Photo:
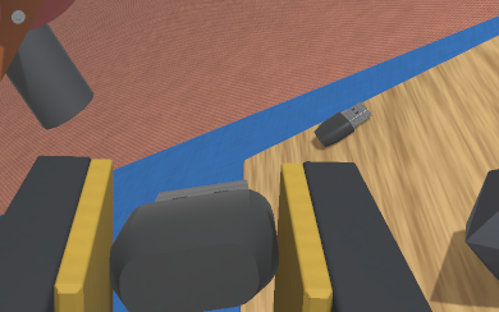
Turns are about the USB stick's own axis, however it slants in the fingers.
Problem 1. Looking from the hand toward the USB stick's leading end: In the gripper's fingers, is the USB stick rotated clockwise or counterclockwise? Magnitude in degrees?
Counterclockwise, 10 degrees
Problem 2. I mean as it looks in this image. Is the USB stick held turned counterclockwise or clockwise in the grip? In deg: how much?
Counterclockwise, 10 degrees
